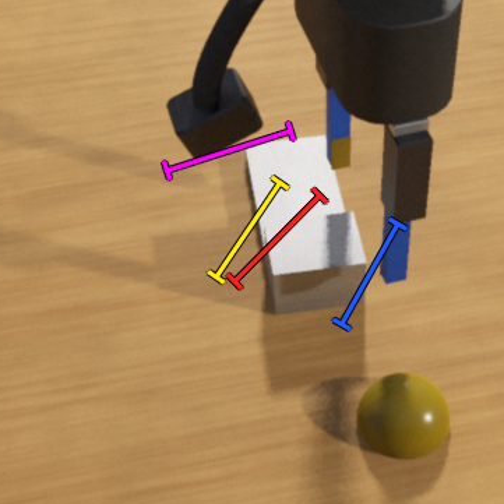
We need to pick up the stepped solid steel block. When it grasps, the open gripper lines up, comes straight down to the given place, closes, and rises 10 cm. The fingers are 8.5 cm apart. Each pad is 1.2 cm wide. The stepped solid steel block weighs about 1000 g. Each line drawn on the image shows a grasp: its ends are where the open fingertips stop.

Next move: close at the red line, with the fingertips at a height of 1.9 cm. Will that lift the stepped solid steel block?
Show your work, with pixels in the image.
Open fingertips: (234, 281) and (319, 195)
Way in: clear.
The fingers overlap it by 1.7 cm from their tips.
They meet a corner or a slope.
That's too steep for friction to hold.
Answer: No.
